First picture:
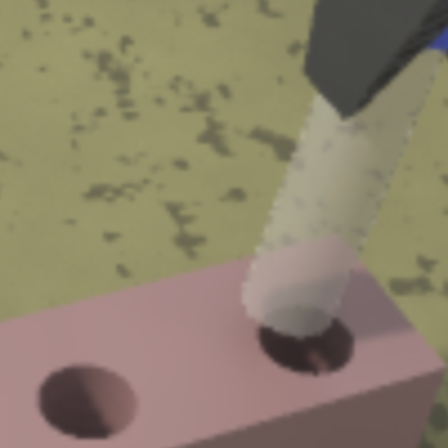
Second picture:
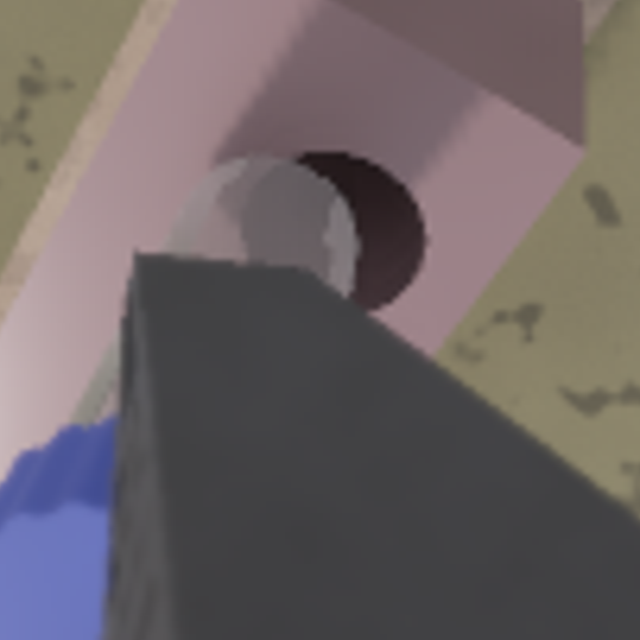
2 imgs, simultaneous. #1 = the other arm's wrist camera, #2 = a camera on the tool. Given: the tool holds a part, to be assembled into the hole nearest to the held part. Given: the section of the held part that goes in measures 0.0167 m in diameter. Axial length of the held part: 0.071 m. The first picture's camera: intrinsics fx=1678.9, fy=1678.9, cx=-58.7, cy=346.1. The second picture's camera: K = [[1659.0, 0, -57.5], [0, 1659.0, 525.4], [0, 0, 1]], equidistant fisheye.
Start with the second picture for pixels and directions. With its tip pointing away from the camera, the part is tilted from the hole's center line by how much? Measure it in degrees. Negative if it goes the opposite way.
11

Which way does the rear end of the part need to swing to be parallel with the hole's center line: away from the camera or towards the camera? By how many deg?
away, 11°
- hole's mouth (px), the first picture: (306, 339)
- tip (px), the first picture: (284, 310)
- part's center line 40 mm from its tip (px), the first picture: (359, 125)
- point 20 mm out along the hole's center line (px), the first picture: (328, 259)
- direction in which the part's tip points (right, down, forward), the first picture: [-0.18, 0.76, 0.63]
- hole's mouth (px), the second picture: (333, 235)
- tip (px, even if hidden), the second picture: (267, 240)
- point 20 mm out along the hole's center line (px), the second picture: (302, 352)
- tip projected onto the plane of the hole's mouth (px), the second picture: (272, 223)
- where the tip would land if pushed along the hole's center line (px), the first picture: (281, 322)

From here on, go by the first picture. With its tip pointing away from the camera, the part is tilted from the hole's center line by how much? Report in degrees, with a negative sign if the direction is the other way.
-9

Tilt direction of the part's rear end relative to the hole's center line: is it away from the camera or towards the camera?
away

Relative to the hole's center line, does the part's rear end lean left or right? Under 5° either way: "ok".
right

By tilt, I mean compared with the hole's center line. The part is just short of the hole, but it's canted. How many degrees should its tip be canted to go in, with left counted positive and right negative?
-6°
